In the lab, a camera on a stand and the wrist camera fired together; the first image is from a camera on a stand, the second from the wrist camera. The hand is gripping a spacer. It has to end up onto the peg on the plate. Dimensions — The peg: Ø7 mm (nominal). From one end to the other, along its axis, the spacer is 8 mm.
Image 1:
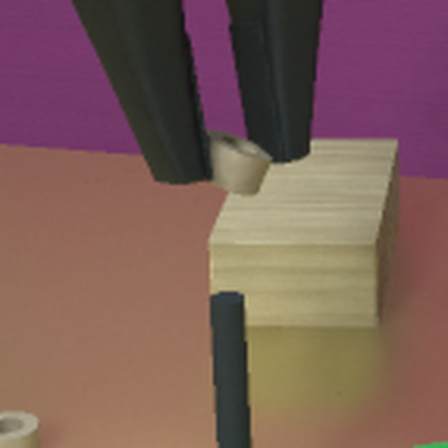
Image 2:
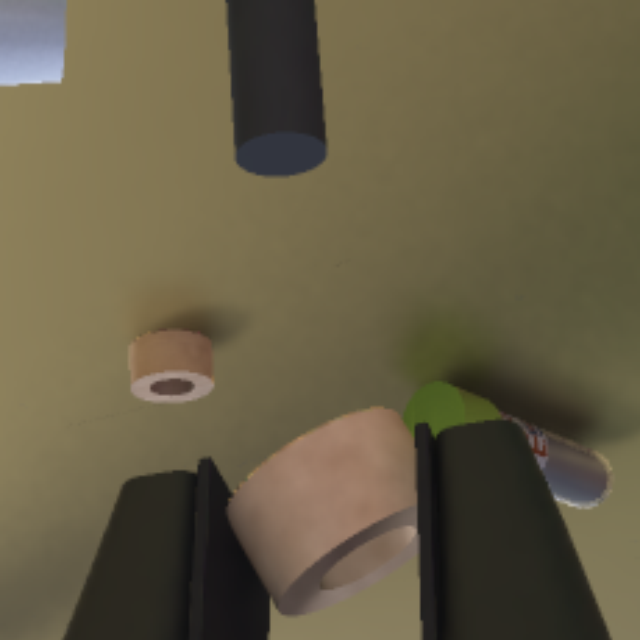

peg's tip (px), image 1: [226, 297]
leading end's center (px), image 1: [224, 180]
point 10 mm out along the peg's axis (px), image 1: [224, 250]
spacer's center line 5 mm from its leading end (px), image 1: [233, 157]
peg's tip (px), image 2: [281, 155]
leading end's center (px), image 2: [312, 465]
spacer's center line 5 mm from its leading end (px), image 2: [348, 525]
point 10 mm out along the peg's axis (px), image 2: [289, 275]
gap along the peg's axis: 24.5 mm
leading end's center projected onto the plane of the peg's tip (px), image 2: [289, 155]
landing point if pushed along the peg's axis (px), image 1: [230, 297]

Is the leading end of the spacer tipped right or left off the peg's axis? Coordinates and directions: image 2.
left

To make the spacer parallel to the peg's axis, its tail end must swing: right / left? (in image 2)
left

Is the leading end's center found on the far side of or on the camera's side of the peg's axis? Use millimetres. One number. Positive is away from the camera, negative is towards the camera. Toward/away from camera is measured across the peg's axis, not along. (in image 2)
0.2
